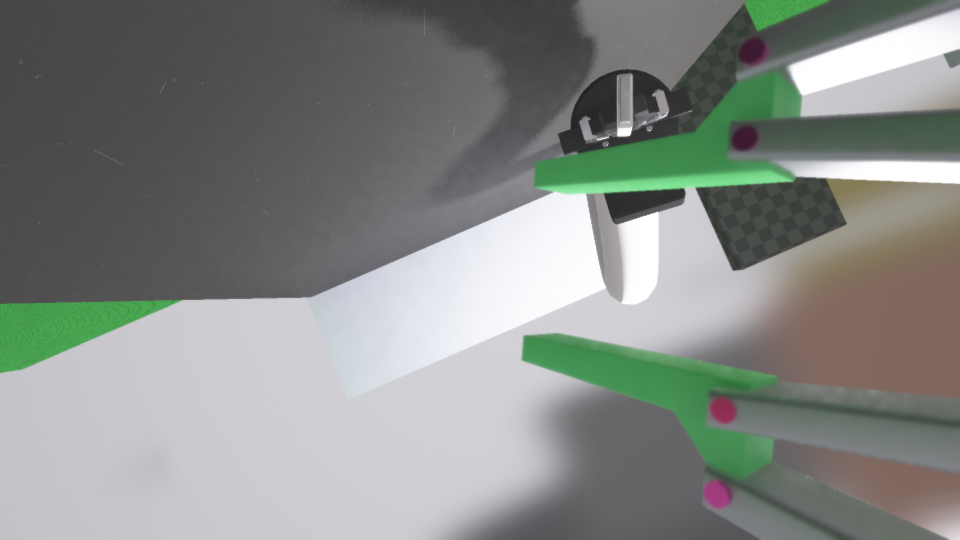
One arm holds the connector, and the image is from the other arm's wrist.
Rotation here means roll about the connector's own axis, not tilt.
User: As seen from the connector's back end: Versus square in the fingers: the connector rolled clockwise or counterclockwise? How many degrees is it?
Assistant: counterclockwise, 16 degrees

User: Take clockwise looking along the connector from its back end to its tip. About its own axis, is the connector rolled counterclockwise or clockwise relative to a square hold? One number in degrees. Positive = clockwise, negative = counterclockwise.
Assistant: -16
